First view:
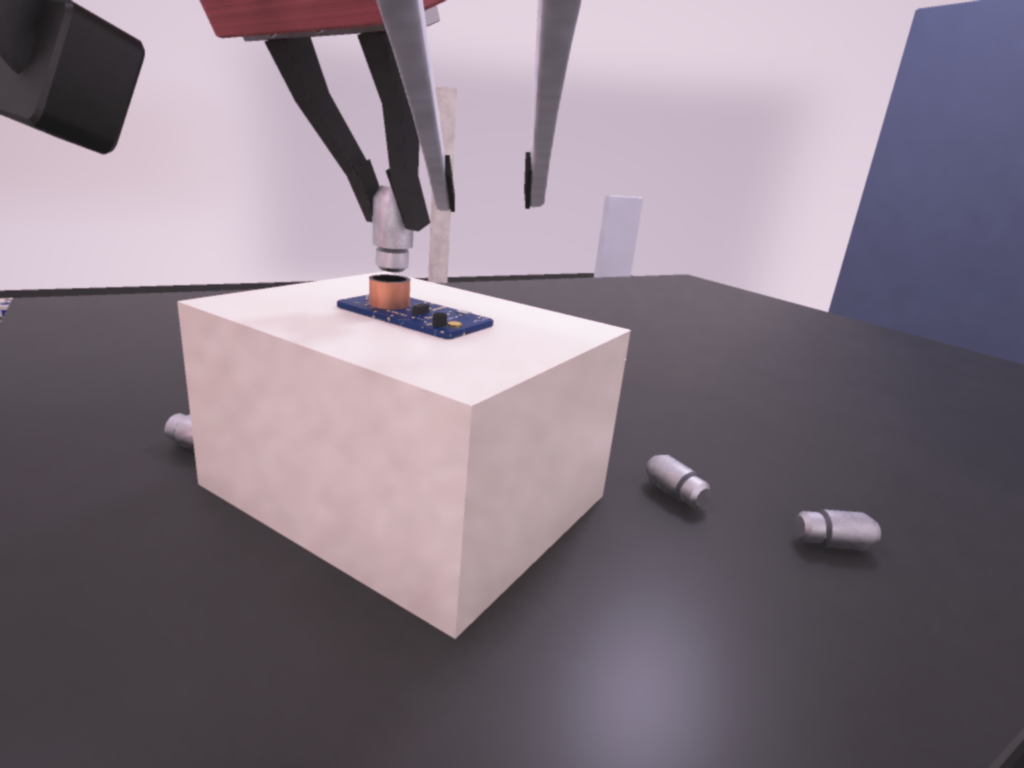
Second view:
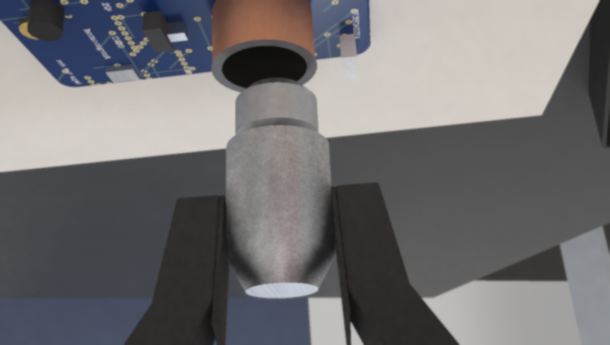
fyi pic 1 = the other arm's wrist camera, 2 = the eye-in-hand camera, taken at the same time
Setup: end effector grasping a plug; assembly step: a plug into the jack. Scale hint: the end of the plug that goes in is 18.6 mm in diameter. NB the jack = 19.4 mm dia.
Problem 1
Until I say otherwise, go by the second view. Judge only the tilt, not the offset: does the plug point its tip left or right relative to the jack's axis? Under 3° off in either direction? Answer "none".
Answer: none
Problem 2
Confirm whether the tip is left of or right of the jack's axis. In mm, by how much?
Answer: right, 2 mm
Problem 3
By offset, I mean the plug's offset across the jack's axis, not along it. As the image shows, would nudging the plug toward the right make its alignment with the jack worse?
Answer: Yes
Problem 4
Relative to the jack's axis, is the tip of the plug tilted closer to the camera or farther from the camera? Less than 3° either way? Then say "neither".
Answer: neither
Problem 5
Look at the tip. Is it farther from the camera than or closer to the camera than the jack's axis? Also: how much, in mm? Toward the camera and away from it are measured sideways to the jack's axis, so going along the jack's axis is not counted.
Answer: farther, 3 mm
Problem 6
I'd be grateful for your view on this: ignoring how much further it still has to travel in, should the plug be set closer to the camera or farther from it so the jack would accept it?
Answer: closer
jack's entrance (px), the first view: (389, 278)
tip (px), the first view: (392, 269)
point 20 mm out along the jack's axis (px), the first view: (390, 243)
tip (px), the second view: (275, 92)
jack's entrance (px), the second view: (264, 69)
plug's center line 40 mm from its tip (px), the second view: (281, 262)
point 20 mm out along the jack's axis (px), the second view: (268, 149)
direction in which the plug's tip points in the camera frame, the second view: [-0.04, -0.93, 0.37]
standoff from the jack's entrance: 4 mm
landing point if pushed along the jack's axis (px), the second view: (275, 76)
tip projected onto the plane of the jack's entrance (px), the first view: (391, 277)
